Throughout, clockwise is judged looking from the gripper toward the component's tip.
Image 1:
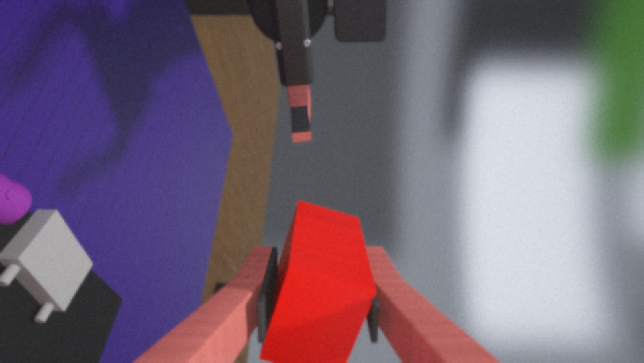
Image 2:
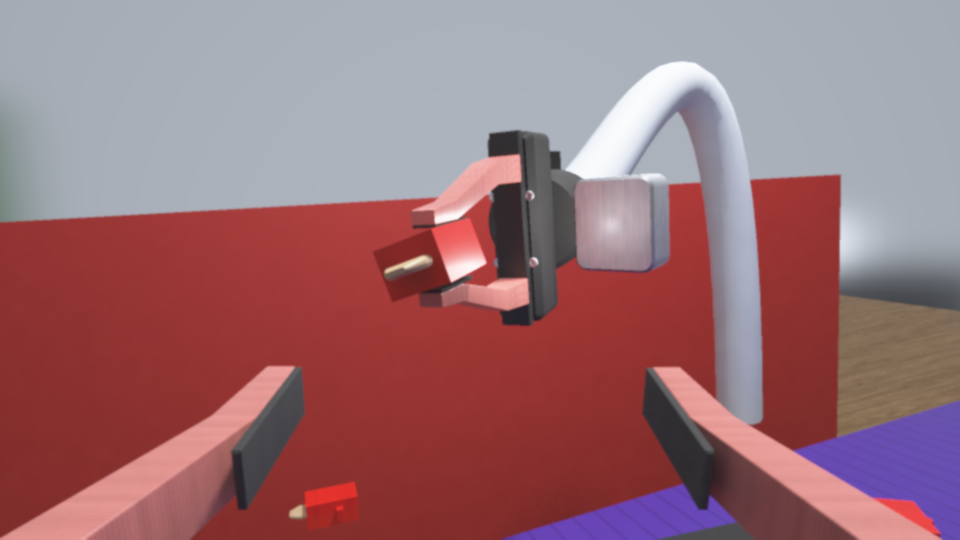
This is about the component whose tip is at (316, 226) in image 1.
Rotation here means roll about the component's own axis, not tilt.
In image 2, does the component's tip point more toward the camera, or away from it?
toward
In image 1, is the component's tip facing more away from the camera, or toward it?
away
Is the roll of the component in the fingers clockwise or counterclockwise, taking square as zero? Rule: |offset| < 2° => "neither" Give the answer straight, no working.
clockwise
